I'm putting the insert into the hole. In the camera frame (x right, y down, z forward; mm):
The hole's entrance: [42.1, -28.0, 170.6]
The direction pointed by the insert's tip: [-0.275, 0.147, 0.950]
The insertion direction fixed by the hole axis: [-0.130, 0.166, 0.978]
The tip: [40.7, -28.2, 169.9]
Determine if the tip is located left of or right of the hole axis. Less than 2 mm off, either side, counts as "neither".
neither
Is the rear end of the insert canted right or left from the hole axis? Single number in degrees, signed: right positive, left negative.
+8.5
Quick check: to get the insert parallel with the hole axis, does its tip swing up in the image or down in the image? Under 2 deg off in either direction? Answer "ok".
ok
